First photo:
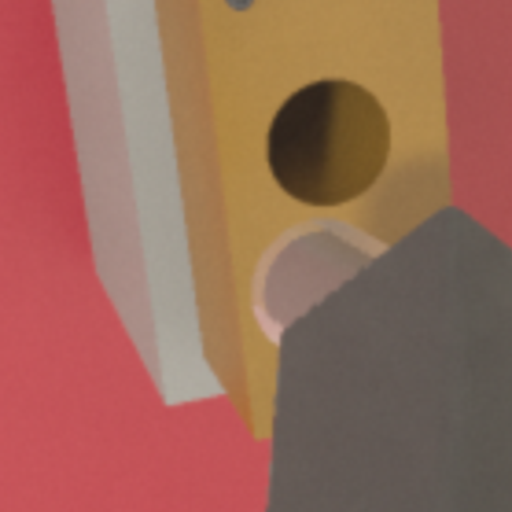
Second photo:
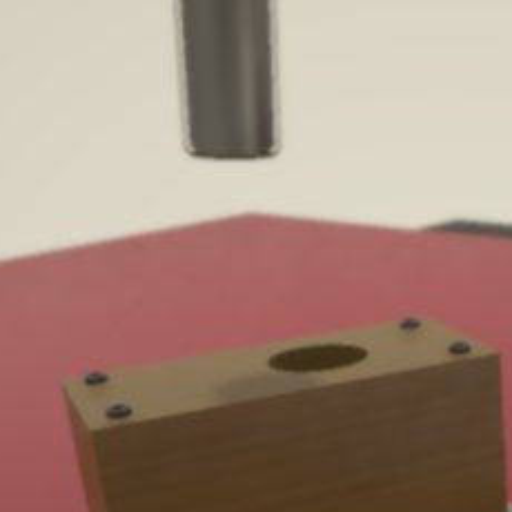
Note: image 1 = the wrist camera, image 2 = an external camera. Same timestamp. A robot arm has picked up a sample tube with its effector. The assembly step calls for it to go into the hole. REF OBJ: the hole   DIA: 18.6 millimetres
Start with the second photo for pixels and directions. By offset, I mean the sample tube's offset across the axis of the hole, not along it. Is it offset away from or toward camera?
Away
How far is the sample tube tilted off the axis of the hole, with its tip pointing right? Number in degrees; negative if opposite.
-5
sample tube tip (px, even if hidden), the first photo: [316, 286]
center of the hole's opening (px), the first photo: [329, 143]
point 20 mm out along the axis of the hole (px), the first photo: [372, 179]
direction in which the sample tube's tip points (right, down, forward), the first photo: [-0.30, -0.28, 0.91]
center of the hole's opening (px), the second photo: [317, 357]
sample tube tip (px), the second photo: [232, 154]
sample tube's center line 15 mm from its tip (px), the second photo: [228, 63]
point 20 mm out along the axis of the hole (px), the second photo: [305, 246]
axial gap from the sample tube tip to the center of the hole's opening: 35 mm
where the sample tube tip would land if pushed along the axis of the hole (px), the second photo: [259, 349]
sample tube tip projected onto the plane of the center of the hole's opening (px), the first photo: [246, 208]
